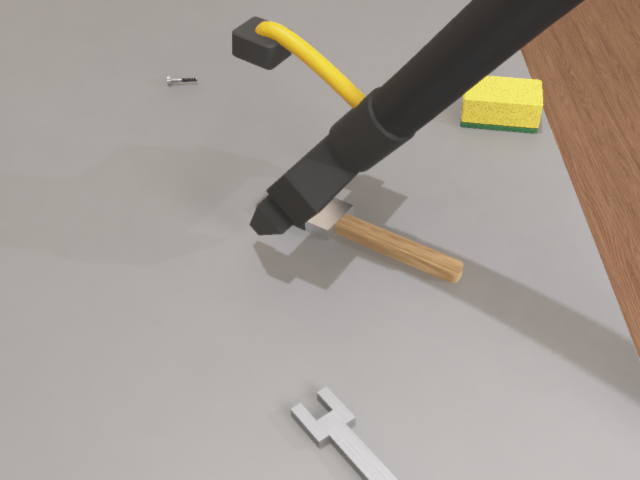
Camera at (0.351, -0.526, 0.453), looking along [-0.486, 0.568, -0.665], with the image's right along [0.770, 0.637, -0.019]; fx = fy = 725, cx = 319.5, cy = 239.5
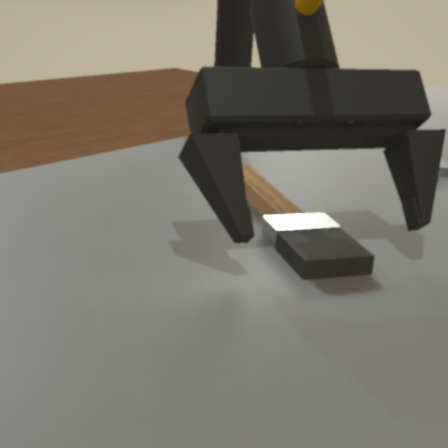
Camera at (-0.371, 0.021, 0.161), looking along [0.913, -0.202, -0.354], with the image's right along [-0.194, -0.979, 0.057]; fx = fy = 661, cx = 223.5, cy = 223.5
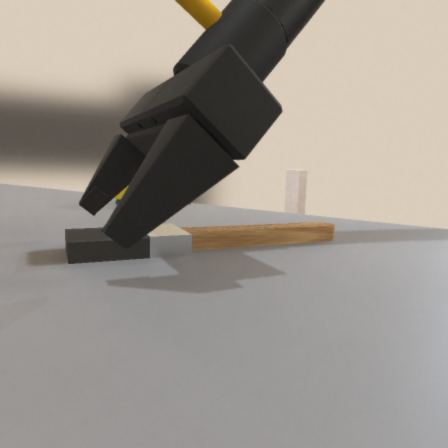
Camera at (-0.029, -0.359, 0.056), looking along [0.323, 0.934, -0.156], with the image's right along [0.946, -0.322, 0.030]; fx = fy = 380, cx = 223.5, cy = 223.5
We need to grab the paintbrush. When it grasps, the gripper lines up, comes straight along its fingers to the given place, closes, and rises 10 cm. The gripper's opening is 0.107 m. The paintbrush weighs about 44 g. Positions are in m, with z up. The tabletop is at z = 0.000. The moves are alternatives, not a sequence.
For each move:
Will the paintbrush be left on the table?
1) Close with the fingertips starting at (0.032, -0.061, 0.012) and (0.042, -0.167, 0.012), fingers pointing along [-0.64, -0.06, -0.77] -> No
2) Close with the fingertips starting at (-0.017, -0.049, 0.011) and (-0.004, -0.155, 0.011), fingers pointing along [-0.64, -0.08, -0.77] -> No
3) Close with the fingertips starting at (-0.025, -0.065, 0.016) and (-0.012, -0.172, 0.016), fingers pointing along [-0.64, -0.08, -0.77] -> Yes
